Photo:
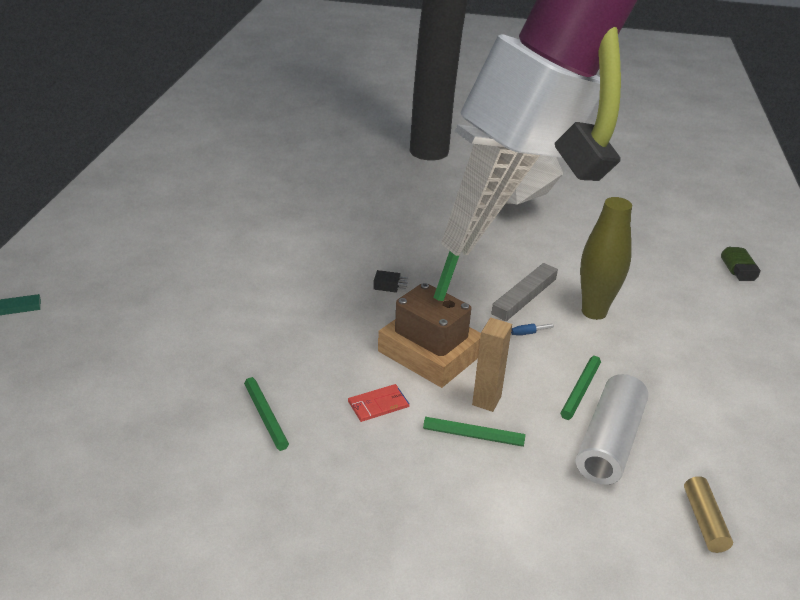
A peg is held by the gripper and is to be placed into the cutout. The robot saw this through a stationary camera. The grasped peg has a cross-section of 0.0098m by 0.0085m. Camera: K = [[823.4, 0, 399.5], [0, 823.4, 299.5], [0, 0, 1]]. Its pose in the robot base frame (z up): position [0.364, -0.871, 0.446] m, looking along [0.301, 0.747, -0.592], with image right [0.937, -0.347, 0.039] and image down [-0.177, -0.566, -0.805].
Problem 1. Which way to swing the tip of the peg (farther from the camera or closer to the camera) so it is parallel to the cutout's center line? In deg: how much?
17 degrees farther
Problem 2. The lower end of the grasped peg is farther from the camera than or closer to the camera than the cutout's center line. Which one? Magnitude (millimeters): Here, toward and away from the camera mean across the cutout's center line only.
1.3 mm closer
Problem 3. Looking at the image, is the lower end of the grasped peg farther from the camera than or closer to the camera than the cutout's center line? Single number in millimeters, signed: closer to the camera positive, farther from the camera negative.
+1.3
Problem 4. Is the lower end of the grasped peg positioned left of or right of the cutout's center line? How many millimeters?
8.4 mm left
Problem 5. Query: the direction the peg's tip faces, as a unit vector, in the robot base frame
[-0.33, -0.15, -0.93]
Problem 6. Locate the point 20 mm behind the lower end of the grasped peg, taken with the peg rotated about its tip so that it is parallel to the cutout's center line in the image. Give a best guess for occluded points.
[440, 278]
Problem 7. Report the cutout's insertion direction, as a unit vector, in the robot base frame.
[0.00, 0.00, -1.00]
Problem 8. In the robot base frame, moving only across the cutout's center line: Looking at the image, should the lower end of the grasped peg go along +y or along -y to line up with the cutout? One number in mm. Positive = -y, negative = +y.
+2.5
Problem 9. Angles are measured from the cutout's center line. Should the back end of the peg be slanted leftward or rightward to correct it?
It should be slanted leftward.
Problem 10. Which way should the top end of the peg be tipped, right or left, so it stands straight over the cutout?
It should be tipped left.
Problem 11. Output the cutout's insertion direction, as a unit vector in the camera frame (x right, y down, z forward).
[-0.04, 0.81, 0.59]
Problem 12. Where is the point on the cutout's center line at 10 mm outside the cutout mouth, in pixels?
[449, 293]
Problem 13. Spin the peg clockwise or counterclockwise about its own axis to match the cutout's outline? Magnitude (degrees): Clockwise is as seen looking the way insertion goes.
Unclear from this view: somewhere between 4 degrees clockwise and 29 degrees counterclockwise. A closer look or another angle would help.
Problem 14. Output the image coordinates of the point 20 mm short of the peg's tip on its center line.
[446, 276]
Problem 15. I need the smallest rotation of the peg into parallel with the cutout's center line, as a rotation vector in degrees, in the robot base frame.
[9, -20, 0]
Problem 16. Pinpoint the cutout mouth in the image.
[448, 303]
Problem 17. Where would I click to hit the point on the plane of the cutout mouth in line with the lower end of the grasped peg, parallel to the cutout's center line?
[438, 304]
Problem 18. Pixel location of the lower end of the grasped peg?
[438, 298]
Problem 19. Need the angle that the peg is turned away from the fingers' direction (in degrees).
10
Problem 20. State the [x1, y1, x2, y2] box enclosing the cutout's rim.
[442, 300, 455, 307]
